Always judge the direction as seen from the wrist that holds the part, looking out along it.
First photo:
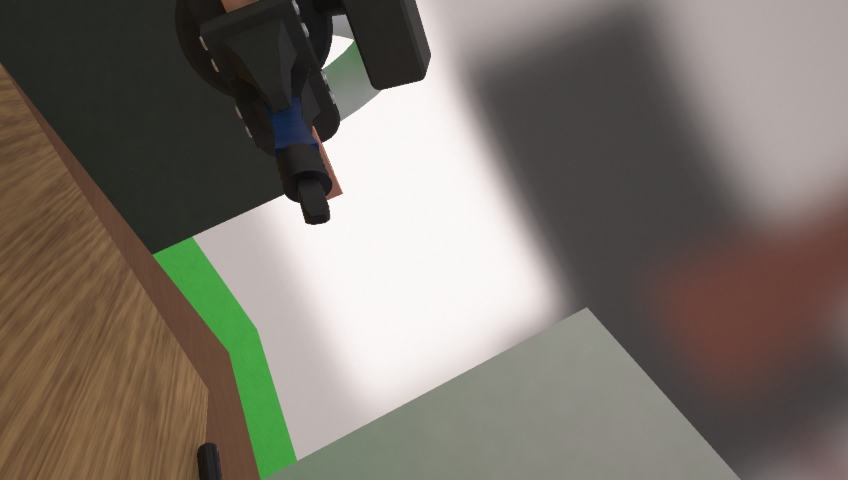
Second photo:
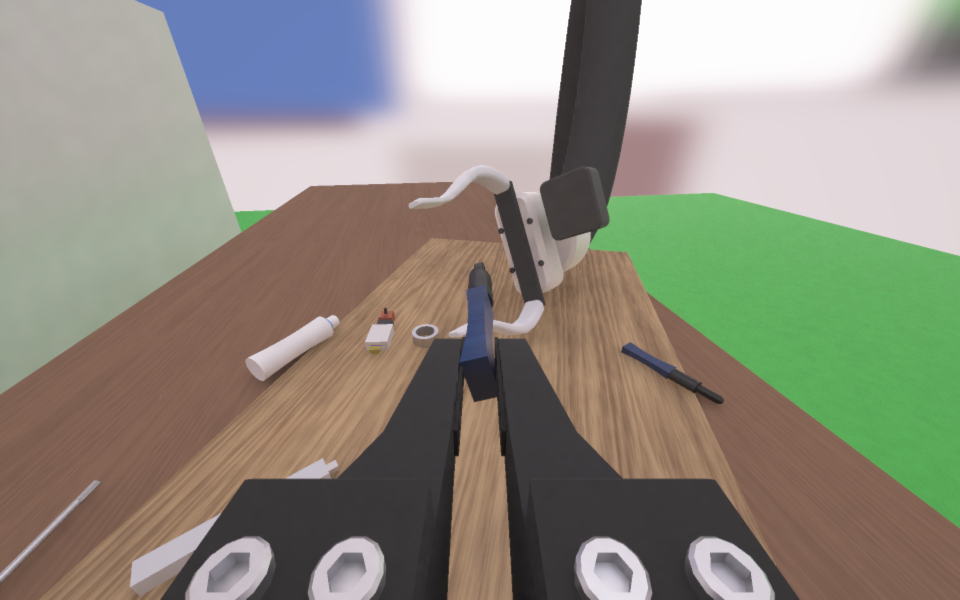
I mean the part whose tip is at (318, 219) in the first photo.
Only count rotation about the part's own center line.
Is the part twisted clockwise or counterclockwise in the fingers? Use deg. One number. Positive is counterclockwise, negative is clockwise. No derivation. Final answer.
15.8
